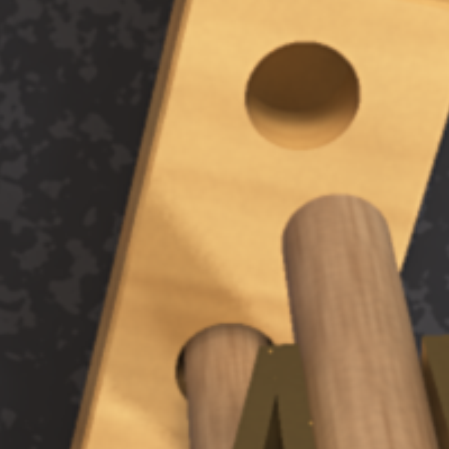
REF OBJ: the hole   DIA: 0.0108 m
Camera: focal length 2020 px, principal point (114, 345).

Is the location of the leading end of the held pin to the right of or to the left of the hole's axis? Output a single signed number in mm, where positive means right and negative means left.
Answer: +0.1
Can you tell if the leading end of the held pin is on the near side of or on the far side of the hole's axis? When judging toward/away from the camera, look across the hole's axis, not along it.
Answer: far side
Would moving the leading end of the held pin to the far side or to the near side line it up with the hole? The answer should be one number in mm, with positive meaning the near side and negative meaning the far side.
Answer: +1.2
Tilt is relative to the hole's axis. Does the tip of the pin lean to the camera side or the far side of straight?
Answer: It leans to the camera side, by 4.6°.
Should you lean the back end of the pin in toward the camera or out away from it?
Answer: toward
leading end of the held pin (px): (335, 241)
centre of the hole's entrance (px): (302, 96)
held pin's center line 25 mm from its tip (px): (367, 419)
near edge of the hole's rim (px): (290, 42)
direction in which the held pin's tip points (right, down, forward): [0.00, -0.54, 0.84]
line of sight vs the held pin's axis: 30.2°
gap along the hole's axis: 29.5 mm
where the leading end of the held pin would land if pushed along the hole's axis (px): (306, 108)
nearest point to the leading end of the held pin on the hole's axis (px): (331, 228)
